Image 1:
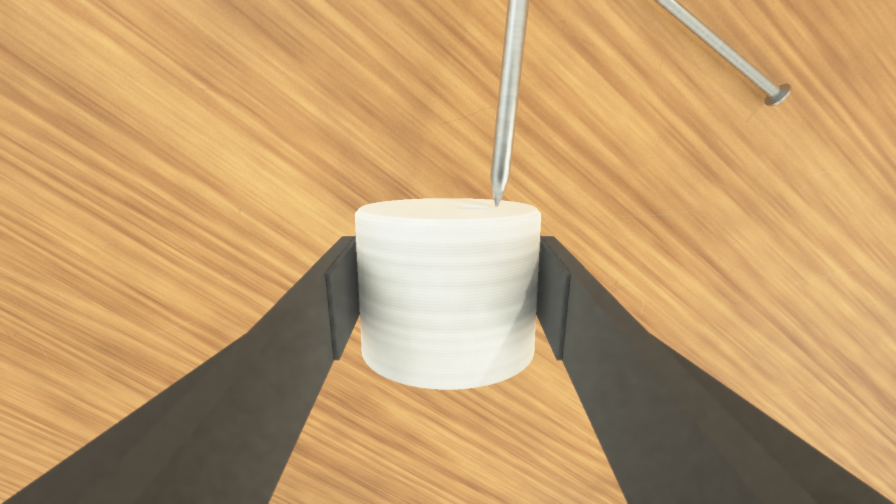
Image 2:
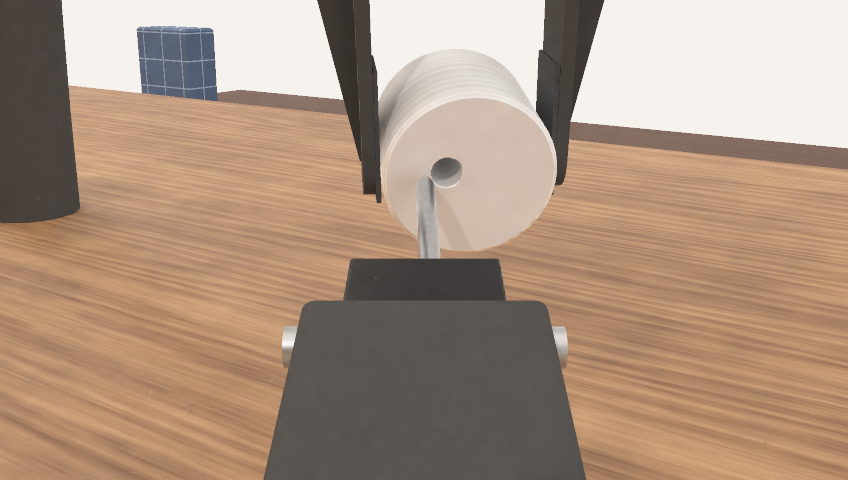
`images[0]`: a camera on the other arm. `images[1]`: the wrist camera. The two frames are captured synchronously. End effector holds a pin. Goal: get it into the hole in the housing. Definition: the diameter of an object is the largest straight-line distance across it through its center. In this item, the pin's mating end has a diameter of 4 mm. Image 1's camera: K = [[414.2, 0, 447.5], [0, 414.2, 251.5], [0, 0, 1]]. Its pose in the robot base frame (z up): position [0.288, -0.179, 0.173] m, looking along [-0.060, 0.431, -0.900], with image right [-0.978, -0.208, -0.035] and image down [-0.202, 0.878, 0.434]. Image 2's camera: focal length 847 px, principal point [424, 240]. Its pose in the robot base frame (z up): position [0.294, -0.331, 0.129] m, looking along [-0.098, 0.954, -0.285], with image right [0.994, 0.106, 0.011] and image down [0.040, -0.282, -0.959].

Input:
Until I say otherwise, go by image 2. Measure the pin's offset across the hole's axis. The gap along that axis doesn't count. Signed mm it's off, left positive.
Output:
4.7 mm
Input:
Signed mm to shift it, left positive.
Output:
-4.7 mm
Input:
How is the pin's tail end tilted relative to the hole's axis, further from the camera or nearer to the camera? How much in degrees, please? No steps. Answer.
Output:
1° nearer
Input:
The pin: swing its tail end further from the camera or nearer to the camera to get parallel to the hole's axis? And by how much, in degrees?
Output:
1° further
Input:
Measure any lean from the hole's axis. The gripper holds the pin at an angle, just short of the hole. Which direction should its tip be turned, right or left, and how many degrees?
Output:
Left, 4 degrees
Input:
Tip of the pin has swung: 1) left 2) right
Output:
2
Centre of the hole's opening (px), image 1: [473, 207]
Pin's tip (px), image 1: [496, 206]
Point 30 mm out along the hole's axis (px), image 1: [475, 51]
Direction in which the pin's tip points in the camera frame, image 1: [-0.08, 0.97, 0.22]
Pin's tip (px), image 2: [424, 174]
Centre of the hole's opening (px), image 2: [446, 172]
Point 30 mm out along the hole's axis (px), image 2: [467, 241]
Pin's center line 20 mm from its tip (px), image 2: [427, 218]
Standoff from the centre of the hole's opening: 0.02 cm
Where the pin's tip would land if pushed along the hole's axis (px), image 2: [424, 174]
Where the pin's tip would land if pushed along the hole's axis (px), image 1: [496, 207]
